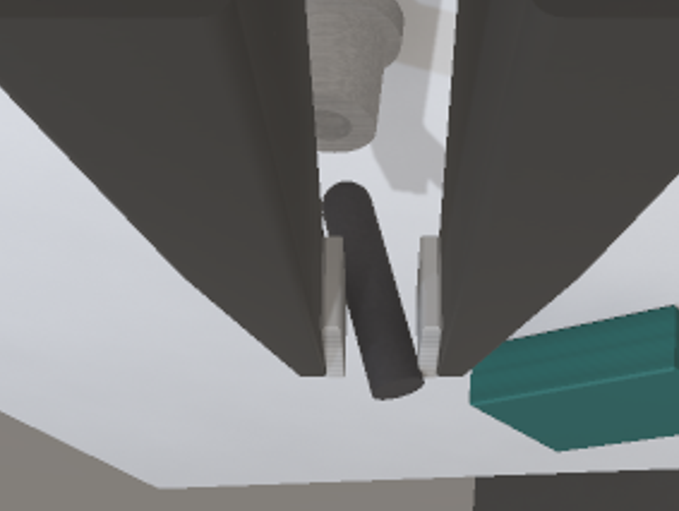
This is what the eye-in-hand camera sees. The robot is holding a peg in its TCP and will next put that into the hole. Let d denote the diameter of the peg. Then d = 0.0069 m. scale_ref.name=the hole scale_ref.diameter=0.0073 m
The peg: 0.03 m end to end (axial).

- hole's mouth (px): (324, 125)
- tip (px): (341, 185)
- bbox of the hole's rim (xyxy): [297, 109, 351, 139]
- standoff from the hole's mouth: 0.0060 m
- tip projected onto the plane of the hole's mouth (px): (346, 147)
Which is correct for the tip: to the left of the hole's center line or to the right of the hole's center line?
right
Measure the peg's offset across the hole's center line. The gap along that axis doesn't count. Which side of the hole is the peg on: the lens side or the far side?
the far side
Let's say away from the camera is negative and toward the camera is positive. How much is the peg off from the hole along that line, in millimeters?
-4.9 mm
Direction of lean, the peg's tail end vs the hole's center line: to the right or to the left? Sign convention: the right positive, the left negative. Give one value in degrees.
+20
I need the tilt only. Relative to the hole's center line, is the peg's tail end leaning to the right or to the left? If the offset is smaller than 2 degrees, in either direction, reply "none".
right
